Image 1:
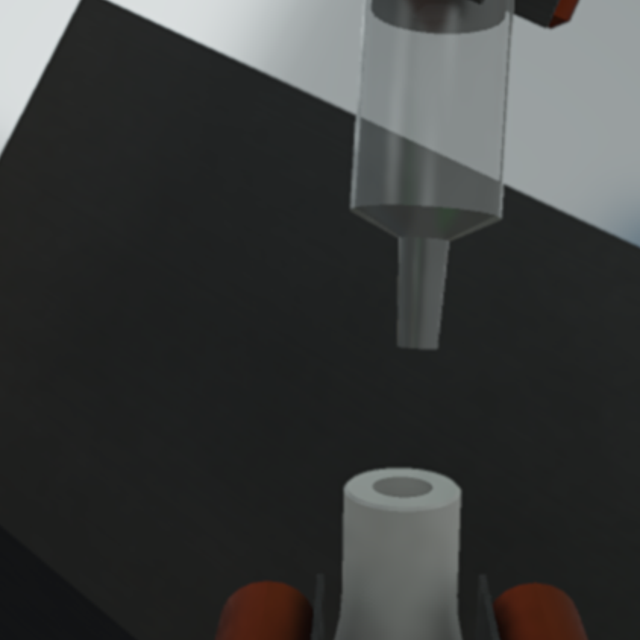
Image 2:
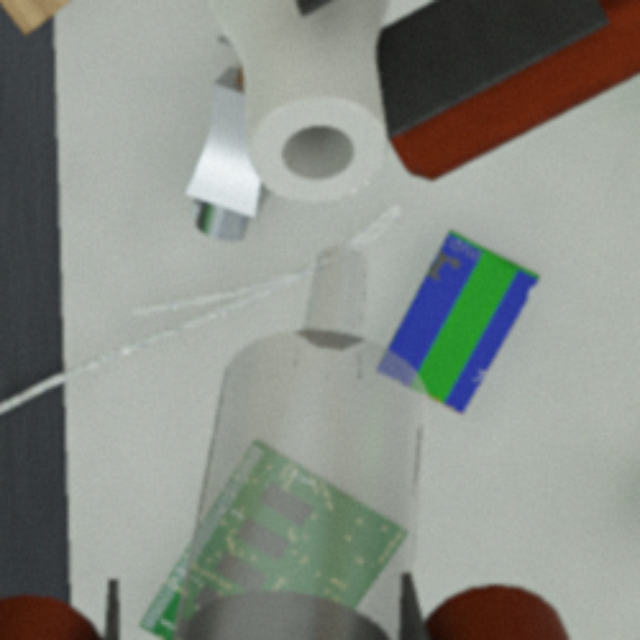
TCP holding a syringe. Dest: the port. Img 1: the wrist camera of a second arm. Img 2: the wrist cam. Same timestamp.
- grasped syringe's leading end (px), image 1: (417, 347)
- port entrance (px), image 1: (402, 486)
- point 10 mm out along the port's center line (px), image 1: (404, 408)
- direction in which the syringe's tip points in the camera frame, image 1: [-0.06, 1.00, -0.02]
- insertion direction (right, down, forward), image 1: [-0.02, 0.99, 0.15]
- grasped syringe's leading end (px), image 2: (342, 263)
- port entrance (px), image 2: (318, 153)
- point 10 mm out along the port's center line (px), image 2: (325, 220)
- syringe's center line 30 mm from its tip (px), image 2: (305, 534)
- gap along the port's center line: 18.0 mm
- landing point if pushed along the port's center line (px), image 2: (328, 138)
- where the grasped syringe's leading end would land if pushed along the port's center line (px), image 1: (413, 492)

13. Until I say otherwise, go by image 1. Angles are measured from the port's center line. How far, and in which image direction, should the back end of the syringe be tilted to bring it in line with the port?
2° to the left

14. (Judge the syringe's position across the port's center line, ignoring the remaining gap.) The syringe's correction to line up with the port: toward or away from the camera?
Away

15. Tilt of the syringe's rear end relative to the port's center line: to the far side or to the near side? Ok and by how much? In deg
far side, 10°

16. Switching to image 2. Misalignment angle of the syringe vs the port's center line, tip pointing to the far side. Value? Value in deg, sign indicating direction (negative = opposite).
-1

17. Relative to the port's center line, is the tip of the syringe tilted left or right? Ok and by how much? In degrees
right, 10°

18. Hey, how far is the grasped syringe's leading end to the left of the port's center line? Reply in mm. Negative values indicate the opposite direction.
-1.2
